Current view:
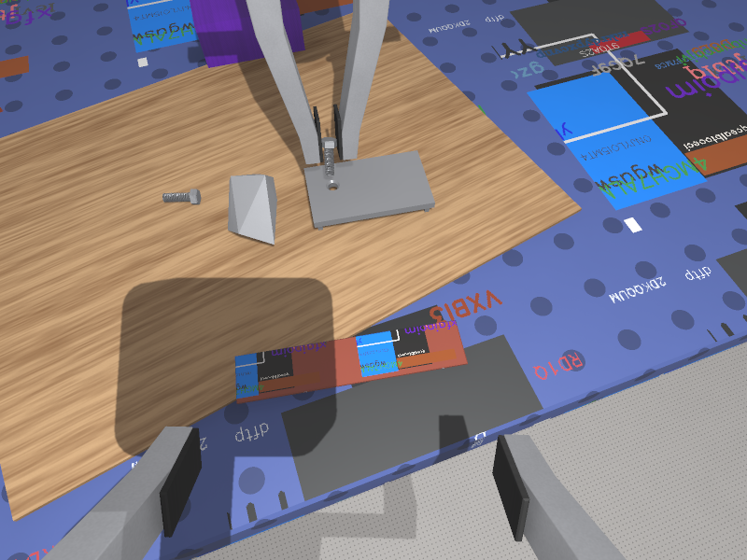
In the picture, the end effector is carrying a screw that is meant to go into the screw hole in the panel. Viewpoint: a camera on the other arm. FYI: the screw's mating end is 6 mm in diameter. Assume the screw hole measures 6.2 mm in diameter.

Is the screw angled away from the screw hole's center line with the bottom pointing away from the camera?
no
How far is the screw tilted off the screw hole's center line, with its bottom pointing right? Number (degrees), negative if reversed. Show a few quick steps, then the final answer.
Bottom at (329, 175)
20 mm back along its center line: (328, 142)
If it were straight, that would be at (326, 151)
The difference has a component of 3.1 px right
At about 1.69 px/mm, that's 3.1 / 1.69 = 1.8 mm
Its rear end leans asin(1.8 / 20) = 5° that way, so its bottom points left
=> -5
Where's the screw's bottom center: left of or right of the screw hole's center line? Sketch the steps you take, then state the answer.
Bottom at (329, 175), screw hole at (332, 185)
Gap along the axis ≈ 10.1 mm
Pushed straight in, it lands at (331, 185)
Its miss has a component of 1.7 px left
Scale that way ≈ 1.58 px/mm
Offset = 1.7 / 1.58 = 1.1 mm
=> left
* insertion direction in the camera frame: [0.00, 0.51, 0.86]
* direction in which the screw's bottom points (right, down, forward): [-0.02, 0.85, 0.52]
